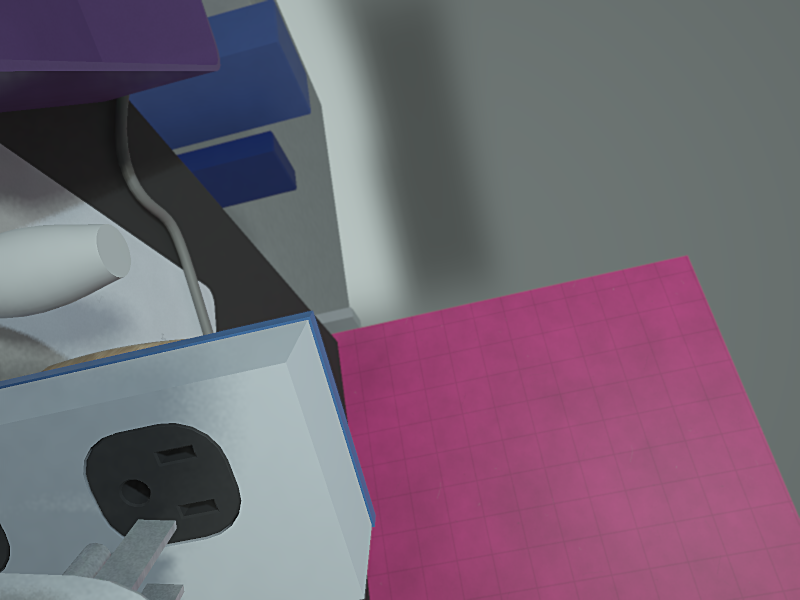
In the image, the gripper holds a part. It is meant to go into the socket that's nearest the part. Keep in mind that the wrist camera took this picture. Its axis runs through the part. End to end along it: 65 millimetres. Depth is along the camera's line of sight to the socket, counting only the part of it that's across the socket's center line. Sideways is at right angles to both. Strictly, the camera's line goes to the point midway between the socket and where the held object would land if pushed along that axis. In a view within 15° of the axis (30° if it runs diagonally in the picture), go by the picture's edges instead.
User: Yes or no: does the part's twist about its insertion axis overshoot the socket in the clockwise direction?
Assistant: Yes
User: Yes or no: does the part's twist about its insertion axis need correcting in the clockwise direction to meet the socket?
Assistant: No
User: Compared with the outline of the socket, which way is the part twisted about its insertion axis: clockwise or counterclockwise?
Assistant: It's twisted clockwise.
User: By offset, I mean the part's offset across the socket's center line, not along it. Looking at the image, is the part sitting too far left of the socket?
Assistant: No
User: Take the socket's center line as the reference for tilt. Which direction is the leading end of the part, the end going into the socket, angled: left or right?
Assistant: right
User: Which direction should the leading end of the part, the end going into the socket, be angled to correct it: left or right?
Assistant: left
